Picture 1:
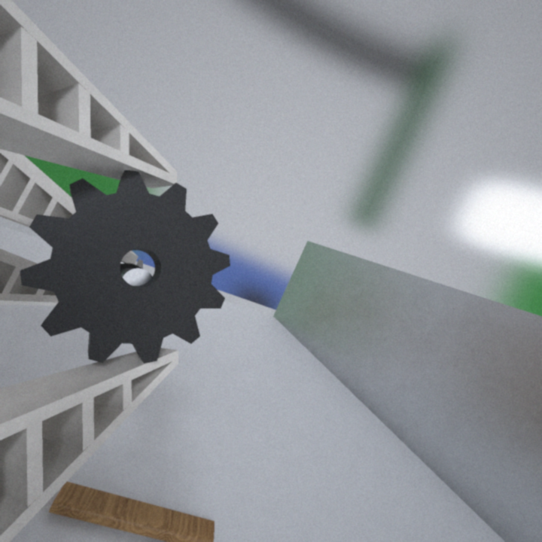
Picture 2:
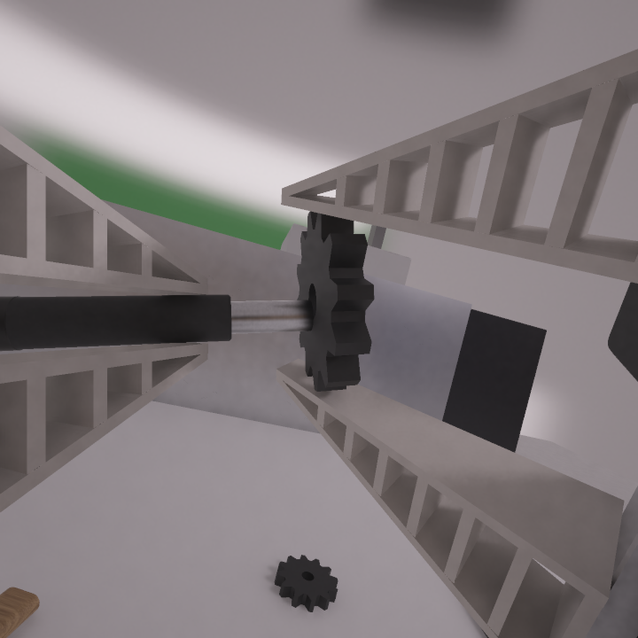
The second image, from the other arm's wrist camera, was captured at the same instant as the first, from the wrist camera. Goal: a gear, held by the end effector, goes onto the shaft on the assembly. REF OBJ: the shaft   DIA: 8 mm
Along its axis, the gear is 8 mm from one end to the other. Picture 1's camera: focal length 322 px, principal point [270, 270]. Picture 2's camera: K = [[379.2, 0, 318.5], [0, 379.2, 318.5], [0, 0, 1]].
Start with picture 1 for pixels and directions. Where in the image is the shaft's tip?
[138, 284]

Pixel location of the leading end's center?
[136, 268]

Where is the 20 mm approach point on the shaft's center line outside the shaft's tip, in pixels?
[153, 288]

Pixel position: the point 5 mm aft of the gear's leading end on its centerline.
[139, 267]

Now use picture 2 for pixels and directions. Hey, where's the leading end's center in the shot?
[312, 301]

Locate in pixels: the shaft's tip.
[310, 315]

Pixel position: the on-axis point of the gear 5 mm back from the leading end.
[331, 300]

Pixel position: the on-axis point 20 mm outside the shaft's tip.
[382, 313]

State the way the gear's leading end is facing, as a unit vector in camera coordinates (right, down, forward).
[-0.97, 0.03, -0.23]

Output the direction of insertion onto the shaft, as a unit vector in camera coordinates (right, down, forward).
[-0.97, 0.03, -0.24]

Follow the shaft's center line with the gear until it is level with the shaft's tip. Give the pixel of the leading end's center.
[311, 301]

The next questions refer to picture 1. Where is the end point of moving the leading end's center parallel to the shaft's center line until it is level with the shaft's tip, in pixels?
[136, 268]

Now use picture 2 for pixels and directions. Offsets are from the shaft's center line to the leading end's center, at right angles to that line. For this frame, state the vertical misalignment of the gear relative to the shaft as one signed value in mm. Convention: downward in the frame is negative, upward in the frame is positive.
+3.6 mm

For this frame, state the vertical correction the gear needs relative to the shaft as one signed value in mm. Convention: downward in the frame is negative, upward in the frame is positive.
-3.6 mm

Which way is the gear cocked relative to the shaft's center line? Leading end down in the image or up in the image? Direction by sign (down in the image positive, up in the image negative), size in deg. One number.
0

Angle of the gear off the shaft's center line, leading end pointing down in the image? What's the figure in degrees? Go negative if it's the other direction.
0

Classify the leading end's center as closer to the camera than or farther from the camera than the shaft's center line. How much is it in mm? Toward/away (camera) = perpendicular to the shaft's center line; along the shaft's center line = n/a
Closer, 2.0 mm

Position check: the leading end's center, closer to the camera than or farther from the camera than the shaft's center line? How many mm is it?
Closer, 2.0 mm

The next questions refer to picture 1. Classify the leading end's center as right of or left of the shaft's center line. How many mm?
Left, 0.5 mm
